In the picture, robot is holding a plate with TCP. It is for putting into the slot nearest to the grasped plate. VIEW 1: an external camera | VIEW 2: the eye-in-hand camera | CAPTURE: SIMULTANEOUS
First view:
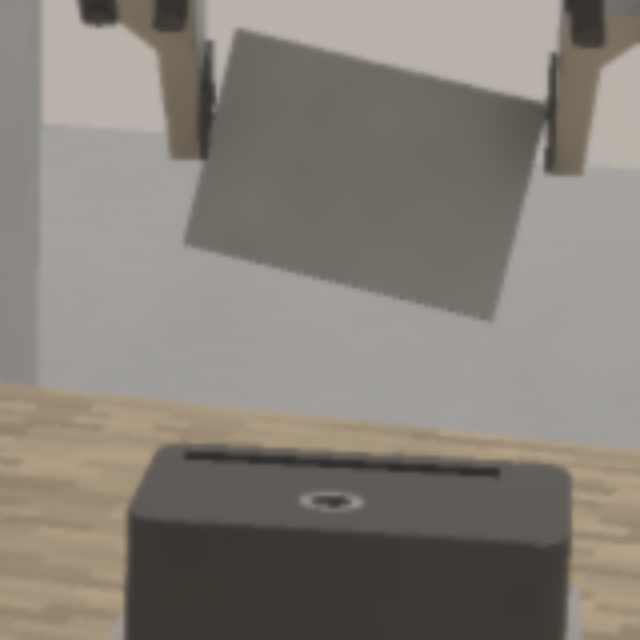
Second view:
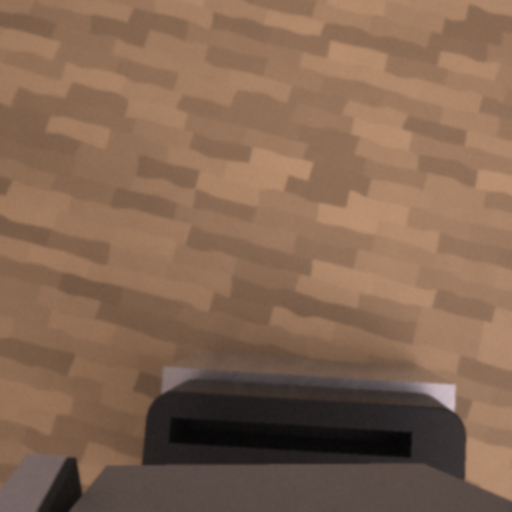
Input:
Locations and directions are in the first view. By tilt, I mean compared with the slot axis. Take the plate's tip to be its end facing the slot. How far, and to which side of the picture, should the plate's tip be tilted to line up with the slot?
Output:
12° to the right

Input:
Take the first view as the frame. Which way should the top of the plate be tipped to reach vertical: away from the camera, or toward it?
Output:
toward

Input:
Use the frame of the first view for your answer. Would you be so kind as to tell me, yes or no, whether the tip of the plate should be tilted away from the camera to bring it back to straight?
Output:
Yes

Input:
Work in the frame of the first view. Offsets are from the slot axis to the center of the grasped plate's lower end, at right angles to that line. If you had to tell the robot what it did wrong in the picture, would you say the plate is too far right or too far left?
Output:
I'd say it's too far left.

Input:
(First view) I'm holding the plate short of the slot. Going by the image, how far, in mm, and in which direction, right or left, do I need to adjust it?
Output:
2.2 mm, right
